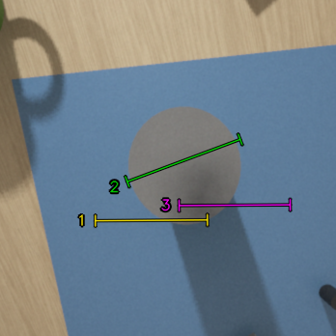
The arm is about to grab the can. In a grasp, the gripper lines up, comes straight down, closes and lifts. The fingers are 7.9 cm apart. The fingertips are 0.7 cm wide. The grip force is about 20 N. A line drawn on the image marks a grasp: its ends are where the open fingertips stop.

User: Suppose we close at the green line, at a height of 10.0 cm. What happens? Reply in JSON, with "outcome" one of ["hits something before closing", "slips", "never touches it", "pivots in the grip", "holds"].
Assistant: {"outcome": "holds"}
